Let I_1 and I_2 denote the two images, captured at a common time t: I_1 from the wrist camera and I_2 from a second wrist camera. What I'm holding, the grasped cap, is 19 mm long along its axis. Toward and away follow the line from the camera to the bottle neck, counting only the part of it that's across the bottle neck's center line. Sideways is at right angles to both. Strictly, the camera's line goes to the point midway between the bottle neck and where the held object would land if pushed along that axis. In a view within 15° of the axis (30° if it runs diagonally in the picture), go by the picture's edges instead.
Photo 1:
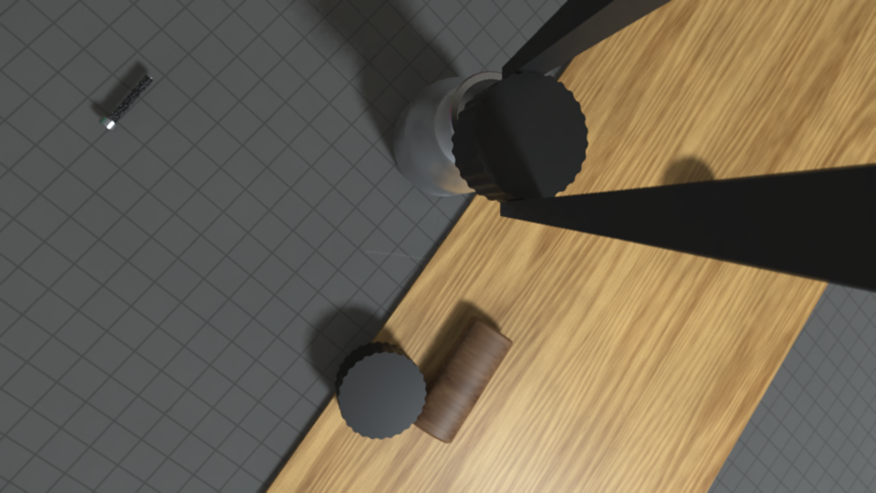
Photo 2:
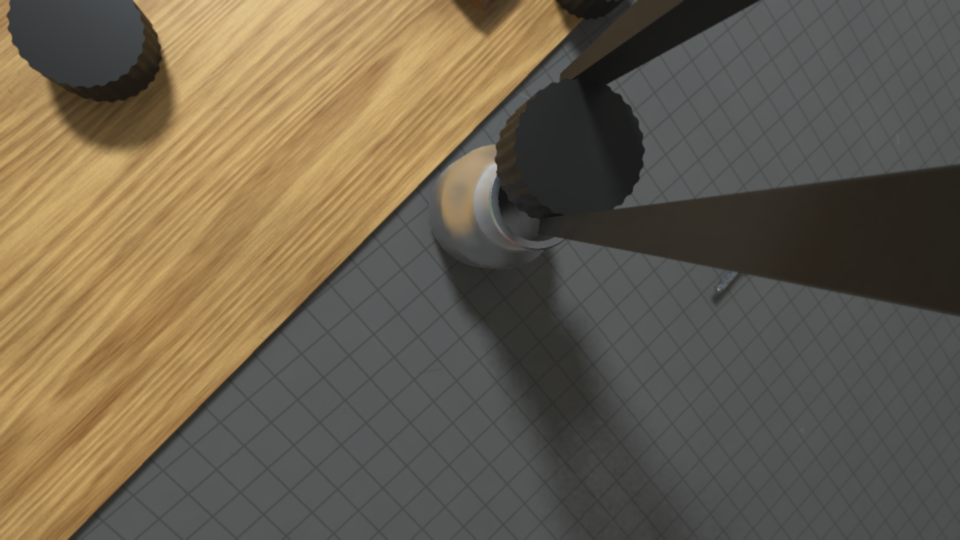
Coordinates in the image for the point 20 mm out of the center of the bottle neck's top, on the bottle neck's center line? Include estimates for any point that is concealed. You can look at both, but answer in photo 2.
(565, 193)

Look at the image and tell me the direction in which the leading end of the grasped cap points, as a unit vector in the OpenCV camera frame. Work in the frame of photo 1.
[-0.31, -0.06, 0.95]

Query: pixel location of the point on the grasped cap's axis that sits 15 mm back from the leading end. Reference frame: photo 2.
(575, 151)

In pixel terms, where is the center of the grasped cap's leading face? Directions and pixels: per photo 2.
(555, 160)

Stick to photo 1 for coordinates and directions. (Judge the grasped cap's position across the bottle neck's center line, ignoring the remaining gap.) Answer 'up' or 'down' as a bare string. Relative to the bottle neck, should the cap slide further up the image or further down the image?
up

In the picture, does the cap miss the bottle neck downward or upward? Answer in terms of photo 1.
It misses downward in the picture.

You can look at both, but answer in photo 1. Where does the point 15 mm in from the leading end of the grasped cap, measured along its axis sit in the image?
(527, 138)

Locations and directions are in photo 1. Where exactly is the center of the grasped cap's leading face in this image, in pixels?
(505, 145)

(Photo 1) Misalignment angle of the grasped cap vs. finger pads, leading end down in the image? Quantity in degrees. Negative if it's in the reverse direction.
-1

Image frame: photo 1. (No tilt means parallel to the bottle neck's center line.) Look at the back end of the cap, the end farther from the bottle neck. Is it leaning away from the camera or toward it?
Away

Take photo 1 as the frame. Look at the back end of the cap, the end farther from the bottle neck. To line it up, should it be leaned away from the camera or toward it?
Toward it

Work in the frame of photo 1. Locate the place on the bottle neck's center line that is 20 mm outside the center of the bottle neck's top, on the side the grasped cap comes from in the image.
(519, 104)

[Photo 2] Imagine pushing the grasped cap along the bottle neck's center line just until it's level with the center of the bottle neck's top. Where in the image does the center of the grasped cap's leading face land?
(542, 165)

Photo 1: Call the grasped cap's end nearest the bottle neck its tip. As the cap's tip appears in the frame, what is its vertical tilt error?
Tip tilted up

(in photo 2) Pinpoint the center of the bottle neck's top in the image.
(537, 199)

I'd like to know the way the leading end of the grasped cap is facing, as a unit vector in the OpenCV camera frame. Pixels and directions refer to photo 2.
[-0.24, -0.03, 0.97]

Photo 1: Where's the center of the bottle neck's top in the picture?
(493, 117)

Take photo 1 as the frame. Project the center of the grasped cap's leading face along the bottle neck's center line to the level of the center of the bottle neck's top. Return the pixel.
(493, 149)
